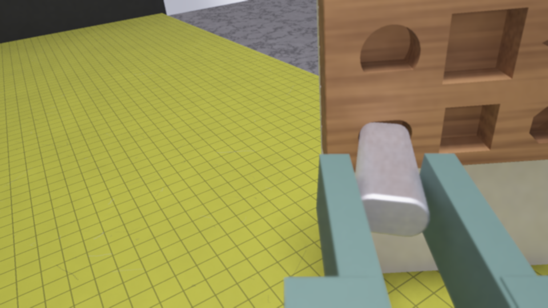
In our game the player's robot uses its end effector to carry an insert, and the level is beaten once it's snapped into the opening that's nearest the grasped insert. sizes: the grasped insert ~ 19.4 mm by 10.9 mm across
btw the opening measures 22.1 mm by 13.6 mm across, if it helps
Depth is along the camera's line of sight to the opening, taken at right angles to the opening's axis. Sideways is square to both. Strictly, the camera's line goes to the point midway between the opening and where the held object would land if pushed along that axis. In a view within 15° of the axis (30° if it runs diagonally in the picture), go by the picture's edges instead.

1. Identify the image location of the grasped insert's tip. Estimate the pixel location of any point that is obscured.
(384, 135)
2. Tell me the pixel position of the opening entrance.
(385, 135)
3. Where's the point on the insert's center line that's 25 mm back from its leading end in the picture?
(385, 157)
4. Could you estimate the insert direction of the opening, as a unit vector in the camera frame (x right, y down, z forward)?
[0.00, -0.51, 0.86]
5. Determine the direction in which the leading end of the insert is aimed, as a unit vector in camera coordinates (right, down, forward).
[0.23, -0.35, 0.91]
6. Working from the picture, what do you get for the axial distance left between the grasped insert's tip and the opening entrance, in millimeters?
2.4
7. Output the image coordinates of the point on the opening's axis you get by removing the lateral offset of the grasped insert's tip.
(386, 138)
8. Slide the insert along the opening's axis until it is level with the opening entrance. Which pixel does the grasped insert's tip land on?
(382, 132)
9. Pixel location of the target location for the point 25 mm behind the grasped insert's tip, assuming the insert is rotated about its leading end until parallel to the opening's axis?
(400, 169)
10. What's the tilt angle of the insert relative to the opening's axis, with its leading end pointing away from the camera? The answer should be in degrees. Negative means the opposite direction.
15
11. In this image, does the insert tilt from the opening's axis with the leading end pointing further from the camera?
yes
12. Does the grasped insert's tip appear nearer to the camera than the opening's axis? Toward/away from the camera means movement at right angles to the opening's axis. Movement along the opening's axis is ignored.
yes
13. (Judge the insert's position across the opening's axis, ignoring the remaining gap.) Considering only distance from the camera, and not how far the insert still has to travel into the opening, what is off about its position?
It is too close to the camera
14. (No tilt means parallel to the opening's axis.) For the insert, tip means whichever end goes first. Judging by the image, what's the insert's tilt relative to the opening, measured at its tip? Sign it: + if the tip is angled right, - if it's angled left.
6°
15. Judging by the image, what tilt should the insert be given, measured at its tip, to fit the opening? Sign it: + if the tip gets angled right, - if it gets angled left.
-6°
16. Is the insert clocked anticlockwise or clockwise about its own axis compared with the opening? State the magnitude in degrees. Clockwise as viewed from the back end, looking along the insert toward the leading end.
4 degrees clockwise
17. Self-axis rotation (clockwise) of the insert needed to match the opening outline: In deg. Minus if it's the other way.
-4
